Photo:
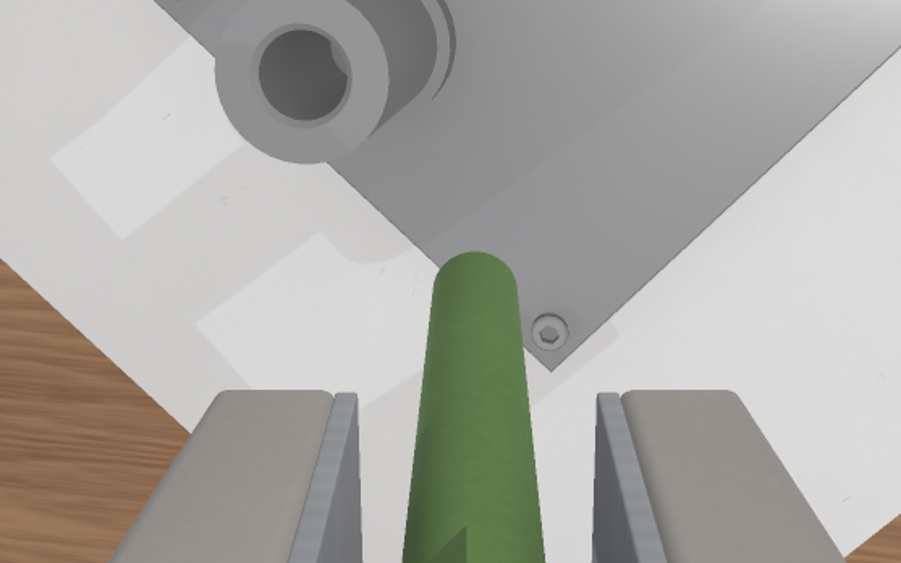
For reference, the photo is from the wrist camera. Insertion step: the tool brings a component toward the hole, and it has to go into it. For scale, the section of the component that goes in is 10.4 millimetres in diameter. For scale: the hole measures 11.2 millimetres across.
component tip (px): [475, 291]
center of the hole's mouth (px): [300, 76]
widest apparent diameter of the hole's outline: 93 px
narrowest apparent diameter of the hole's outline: 87 px
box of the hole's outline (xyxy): [256, 30, 345, 121]
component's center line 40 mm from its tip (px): [473, 495]
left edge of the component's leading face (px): [432, 291]
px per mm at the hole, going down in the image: 8.2
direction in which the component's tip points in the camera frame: [0.00, -0.21, 0.98]
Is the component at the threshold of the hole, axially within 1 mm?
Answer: yes
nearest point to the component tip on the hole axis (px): [298, 77]
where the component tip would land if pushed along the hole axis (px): [476, 288]
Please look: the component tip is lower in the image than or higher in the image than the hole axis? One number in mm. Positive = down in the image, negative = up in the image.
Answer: +26.0
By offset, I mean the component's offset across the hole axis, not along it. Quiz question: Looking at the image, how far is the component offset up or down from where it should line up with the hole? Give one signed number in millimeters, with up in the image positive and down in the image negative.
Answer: -26.0 mm
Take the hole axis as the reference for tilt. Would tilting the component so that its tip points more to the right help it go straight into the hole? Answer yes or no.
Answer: yes
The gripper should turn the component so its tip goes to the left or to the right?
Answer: So the tip goes to the right.
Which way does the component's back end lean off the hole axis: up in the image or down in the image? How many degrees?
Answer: down, 2°
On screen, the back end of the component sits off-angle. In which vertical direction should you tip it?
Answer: Up
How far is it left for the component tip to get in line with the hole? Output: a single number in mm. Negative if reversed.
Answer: +21.5
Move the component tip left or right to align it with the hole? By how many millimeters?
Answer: left, 21.5 mm
